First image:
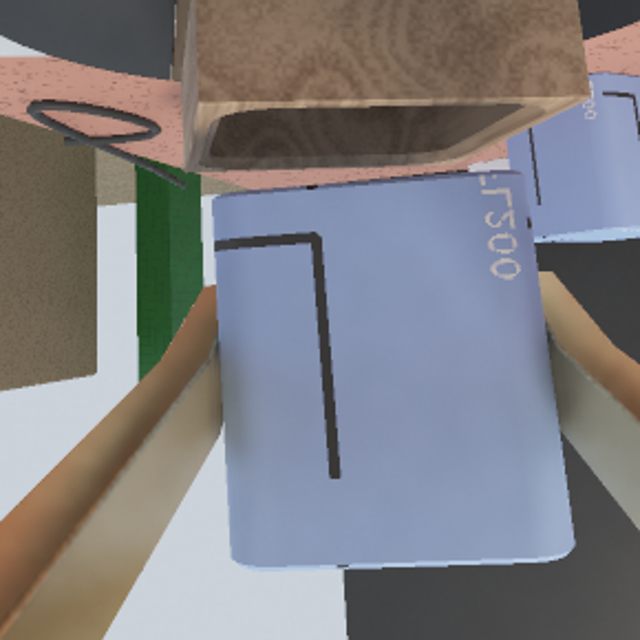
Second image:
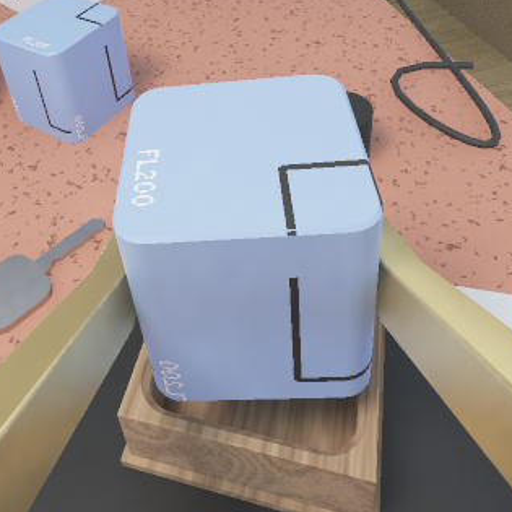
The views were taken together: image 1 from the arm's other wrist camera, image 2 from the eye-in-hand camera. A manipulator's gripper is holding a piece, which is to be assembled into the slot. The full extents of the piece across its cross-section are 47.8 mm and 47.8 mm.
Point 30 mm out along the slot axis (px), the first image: x=367, y=317
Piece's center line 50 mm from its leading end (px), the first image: x=394, y=506
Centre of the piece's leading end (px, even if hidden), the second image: x=254, y=306

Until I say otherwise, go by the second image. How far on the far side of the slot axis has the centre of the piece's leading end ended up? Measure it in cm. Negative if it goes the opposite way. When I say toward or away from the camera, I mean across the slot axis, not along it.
0.0
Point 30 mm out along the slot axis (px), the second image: x=256, y=253
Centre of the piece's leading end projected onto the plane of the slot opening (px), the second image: x=256, y=329
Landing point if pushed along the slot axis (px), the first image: x=360, y=141
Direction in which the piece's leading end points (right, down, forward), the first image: [-0.07, -0.97, 0.21]

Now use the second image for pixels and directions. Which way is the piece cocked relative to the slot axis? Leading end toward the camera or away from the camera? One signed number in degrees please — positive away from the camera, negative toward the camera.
-1

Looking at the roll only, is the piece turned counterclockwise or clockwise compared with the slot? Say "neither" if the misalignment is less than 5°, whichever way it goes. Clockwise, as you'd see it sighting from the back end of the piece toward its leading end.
Counterclockwise

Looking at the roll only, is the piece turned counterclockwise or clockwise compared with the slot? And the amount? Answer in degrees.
Counterclockwise, 14°

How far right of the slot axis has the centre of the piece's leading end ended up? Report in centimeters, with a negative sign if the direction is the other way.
-0.1
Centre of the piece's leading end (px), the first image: x=365, y=196
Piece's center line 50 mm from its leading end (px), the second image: x=239, y=151
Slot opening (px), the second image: x=261, y=330
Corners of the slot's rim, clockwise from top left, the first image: x=227, y=112, x=549, y=106, x=441, y=162, x=206, y=168
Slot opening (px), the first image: x=354, y=142
